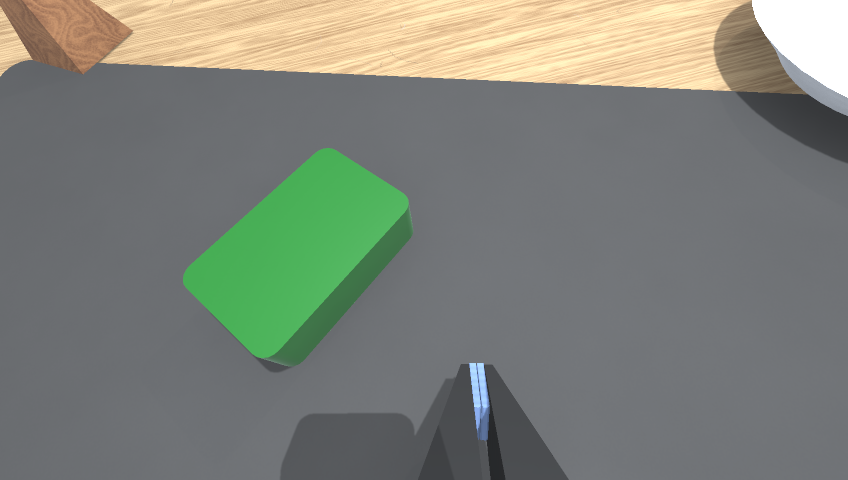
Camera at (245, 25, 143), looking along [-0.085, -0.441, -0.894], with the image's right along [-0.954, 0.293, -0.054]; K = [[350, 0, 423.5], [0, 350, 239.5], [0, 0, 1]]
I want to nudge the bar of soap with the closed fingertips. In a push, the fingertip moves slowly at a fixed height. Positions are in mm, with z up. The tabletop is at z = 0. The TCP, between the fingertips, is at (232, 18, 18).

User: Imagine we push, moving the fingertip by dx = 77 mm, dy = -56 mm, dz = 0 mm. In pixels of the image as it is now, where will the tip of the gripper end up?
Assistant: (234, 291)

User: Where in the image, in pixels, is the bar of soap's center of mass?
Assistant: (310, 250)

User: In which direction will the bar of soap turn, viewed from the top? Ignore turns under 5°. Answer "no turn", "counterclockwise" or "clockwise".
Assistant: clockwise

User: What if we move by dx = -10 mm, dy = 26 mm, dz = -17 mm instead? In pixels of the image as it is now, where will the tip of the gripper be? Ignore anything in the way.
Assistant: (526, 449)

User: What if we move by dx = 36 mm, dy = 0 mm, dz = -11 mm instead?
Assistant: (375, 414)
